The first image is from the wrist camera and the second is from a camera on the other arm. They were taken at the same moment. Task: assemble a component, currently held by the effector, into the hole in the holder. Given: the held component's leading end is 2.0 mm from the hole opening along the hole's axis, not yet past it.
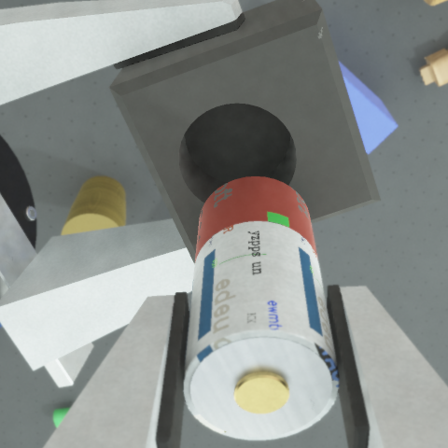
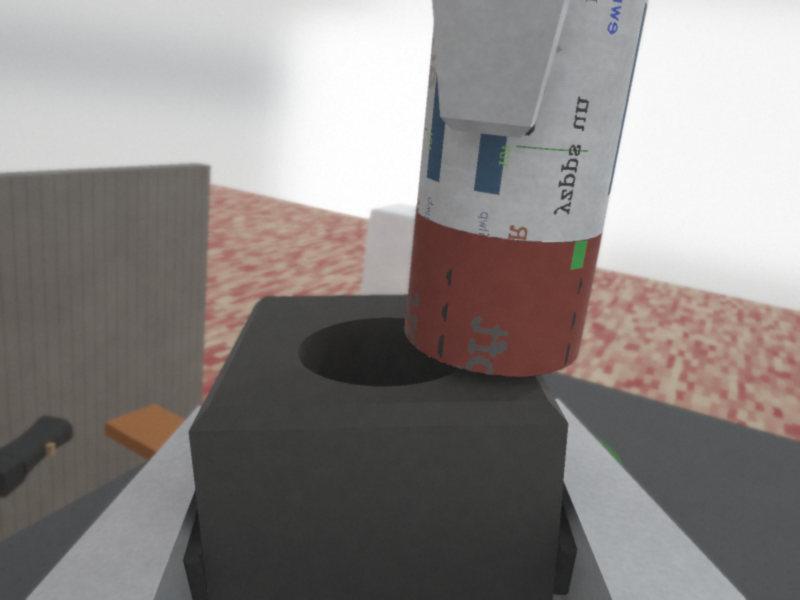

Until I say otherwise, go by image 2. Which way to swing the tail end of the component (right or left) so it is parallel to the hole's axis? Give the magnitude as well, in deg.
Left, 5°
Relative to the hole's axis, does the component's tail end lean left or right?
Right
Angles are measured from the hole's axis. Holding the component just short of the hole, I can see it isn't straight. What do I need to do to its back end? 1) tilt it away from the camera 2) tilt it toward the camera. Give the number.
1
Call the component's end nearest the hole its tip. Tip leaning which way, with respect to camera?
Away from the camera.
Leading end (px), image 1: (254, 224)
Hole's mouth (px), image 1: (238, 160)
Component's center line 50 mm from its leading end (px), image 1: (261, 390)
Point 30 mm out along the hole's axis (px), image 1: (238, 221)
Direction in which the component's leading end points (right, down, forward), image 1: [-0.05, -0.51, 0.86]
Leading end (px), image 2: (490, 338)
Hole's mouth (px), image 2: (385, 347)
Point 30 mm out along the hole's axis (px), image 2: (383, 147)
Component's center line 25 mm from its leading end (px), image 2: (514, 171)
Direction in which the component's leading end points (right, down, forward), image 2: [-0.08, 0.93, 0.35]
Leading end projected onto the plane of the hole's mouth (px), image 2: (489, 350)
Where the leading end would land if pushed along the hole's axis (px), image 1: (254, 220)
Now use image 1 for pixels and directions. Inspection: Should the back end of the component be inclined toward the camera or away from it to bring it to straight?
The back end should be inclined 5° toward the camera.
